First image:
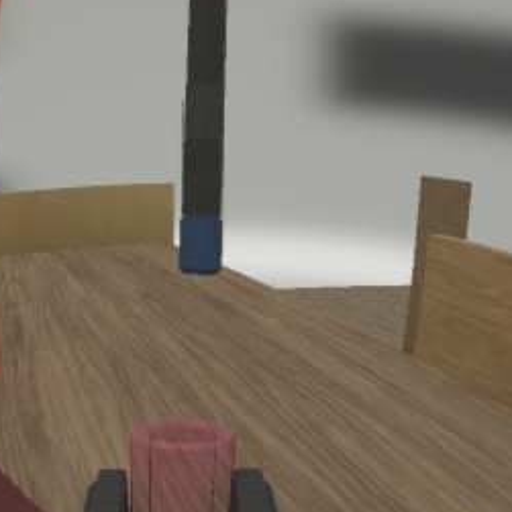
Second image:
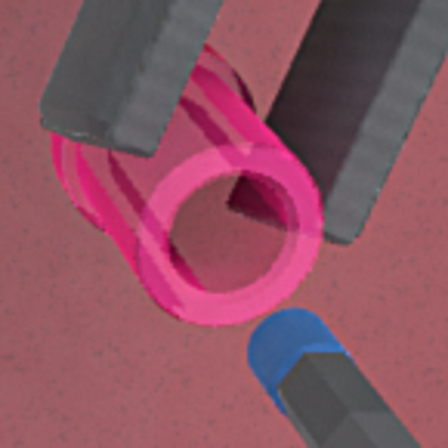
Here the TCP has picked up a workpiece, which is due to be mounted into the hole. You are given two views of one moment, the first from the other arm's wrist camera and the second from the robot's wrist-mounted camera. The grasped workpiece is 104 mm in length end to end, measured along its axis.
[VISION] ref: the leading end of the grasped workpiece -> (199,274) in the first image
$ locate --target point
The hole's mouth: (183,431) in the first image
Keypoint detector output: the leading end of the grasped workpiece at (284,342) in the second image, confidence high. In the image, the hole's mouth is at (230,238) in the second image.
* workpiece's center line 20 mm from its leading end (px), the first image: (203,160)
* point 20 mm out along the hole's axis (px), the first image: (187,319)
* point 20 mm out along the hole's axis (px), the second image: (285,310)
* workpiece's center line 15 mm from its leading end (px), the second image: (333,408)
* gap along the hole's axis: 28 mm
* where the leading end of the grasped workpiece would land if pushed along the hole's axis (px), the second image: (208,240)
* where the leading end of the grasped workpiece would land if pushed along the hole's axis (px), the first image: (193,429)
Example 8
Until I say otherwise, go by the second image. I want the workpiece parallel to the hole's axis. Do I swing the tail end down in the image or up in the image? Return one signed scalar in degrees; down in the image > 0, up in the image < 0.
0
